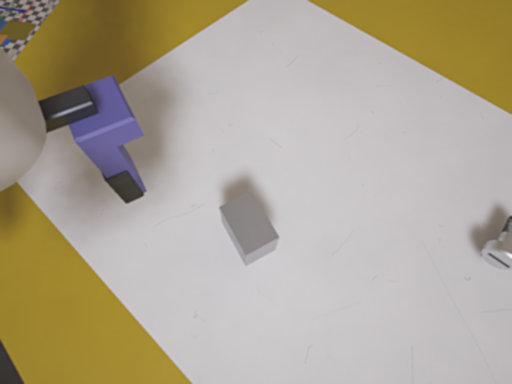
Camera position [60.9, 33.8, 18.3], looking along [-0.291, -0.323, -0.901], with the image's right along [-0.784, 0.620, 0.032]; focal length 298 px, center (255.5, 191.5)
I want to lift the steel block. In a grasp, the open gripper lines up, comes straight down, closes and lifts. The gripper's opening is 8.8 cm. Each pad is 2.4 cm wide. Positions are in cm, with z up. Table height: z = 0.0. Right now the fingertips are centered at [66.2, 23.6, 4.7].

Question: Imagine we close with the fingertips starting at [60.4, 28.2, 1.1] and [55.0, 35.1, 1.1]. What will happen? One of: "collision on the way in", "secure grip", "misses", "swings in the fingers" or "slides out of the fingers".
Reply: slides out of the fingers
